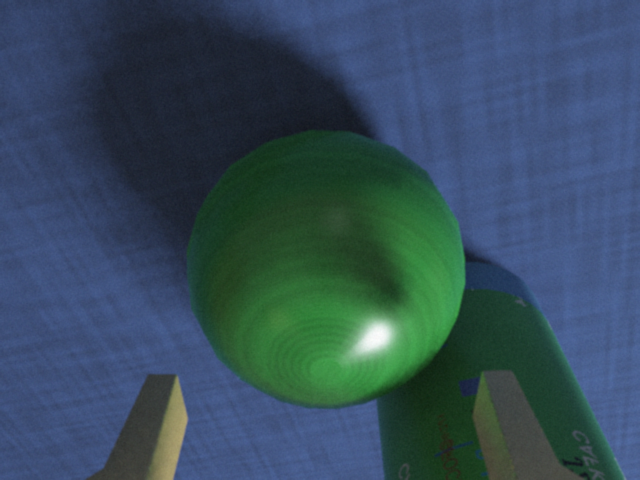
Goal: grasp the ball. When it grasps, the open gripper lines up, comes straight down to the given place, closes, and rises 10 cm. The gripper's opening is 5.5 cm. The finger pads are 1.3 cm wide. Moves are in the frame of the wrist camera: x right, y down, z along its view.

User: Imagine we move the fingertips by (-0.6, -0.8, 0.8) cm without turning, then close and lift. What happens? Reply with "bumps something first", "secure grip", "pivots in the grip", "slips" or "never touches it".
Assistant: never touches it

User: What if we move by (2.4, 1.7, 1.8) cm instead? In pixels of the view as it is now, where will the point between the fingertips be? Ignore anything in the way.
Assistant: (439, 449)

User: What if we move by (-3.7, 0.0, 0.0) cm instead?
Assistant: (131, 396)

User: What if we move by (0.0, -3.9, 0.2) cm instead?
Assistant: (329, 187)

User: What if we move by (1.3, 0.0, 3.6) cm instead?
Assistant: (379, 356)

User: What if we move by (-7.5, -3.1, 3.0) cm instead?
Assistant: (14, 230)

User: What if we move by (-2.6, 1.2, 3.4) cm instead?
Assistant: (223, 404)
